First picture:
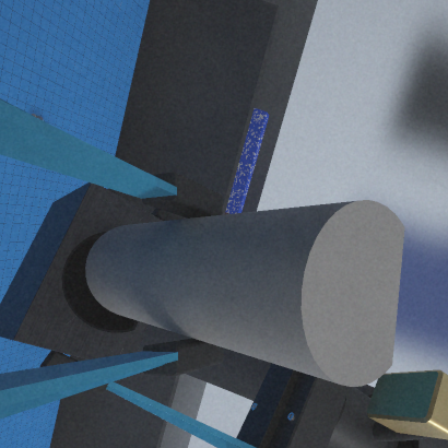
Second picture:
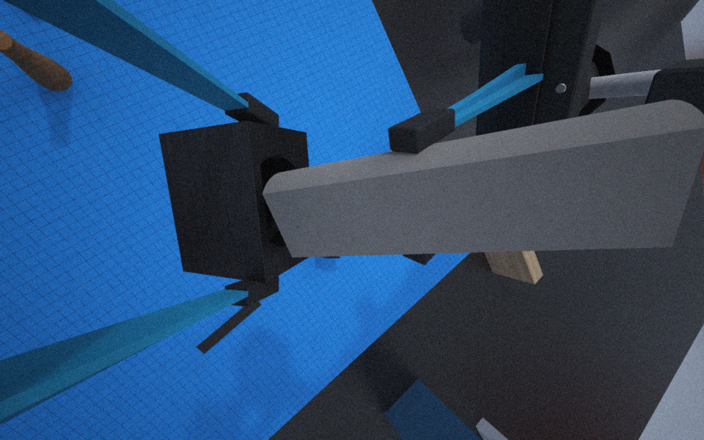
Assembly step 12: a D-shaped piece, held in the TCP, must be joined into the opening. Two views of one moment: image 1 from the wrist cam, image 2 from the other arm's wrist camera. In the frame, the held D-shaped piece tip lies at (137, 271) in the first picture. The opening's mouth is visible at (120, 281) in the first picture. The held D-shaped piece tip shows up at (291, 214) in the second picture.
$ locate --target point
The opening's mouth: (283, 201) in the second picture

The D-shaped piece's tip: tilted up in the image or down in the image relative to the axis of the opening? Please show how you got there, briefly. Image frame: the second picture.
Tip at (291, 214)
50 mm back along its center line: (389, 204)
If it were straight, that would be at (390, 216)
The difference has a component of 12.5 px up in the image
At about 2.4 px/mm, that's 12.5 / 2.4 = 5.2 mm
Its tail end leans asin(5.2 / 50) = 6° that way, so its tip points down in the image
Answer: down
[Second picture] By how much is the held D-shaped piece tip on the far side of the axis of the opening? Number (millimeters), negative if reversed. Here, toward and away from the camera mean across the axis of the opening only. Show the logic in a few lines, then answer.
The second picture: tip at (291, 214), opening at (283, 201)
The first picture: tip at (137, 271), opening at (120, 281)
Let g be the gap along the axis, d the offset away from the second picture's camera, and s the offset downward in the second picture
s ≈ 6.6 mm
In the second picture it looks 3.4 mm out along the axis: 0.8 g + 0.6 d - 0.02 s = 3.4
In the first picture it looks 7.2 mm out along the axis: 0.37 g - 0.73 d + 0.58 s = 7.2
Solving: g = 5.7 mm, d = -1.7 mm
Answer: -1.7
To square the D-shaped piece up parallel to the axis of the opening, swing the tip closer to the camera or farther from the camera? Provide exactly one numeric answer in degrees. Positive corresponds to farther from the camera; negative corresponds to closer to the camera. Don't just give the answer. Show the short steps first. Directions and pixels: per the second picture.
If it were straight, the D-shaped piece would be seen about 55° from end-on
It's seen about 54° from end-on
Its tail end leans 55 - 54 = 1° closer to the camera, so its tip points farther from the camera
Answer: -1
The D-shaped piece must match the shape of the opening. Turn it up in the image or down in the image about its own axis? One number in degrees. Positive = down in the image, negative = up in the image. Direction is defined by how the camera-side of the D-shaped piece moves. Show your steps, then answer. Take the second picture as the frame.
Across its tip, its midline runs from (274, 175) to (305, 248)
Matched to the opening, that would run from (283, 172) to (298, 255)
So it's rolled about 20° down in the image
Answer: -20
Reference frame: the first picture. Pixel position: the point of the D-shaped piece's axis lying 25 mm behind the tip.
(161, 273)
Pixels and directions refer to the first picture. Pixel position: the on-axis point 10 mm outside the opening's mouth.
(130, 281)
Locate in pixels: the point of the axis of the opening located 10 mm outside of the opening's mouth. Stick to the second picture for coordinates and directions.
(300, 201)
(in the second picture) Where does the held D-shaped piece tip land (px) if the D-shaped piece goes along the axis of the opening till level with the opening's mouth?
(281, 214)
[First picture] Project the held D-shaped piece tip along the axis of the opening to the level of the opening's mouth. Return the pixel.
(132, 271)
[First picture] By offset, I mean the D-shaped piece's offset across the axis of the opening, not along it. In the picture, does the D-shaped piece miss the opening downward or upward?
It misses upward in the picture.
